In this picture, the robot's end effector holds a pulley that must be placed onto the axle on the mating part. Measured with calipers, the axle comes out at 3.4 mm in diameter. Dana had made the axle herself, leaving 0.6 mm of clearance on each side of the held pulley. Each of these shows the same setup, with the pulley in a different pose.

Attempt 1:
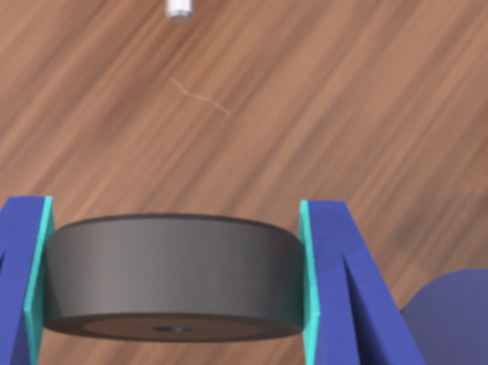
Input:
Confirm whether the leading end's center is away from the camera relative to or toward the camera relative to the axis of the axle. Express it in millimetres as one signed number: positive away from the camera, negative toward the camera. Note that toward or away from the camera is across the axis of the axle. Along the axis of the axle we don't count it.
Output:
0.0

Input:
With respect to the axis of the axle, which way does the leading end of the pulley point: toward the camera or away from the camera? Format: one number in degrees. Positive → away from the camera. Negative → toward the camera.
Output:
0

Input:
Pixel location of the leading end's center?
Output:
[175, 239]

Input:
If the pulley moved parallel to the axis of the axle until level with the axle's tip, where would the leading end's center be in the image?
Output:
[179, 19]

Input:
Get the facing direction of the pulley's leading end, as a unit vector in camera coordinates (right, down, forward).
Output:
[0.02, -0.97, 0.23]

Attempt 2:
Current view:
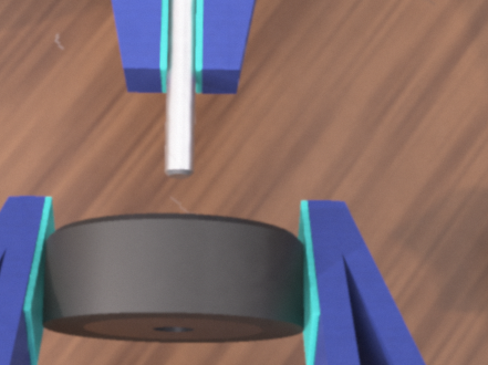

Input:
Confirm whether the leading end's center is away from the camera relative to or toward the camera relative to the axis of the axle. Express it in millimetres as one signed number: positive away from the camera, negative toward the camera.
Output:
-0.2

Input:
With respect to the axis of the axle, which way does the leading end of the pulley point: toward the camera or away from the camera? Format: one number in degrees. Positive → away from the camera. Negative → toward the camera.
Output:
0

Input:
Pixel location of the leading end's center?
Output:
[175, 239]

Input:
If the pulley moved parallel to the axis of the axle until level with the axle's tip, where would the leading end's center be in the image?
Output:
[176, 175]

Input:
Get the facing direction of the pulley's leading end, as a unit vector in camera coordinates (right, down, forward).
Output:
[0.02, -0.97, 0.23]

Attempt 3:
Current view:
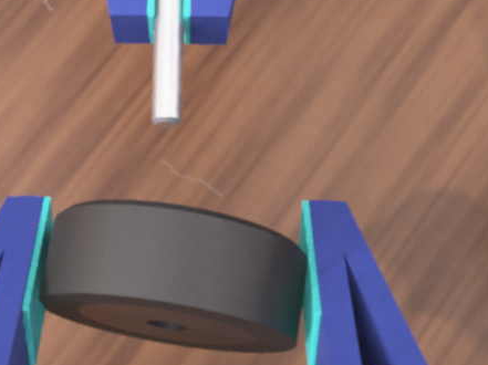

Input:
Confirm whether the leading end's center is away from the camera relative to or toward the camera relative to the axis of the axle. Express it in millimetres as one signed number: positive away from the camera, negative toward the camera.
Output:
3.6

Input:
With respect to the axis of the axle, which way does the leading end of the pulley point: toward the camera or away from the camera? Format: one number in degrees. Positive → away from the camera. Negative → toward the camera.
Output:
2

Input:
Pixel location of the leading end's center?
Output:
[182, 237]

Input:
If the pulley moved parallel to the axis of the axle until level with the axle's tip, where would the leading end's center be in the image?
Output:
[184, 134]

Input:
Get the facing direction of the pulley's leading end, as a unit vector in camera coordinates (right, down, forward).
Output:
[0.16, -0.95, 0.27]
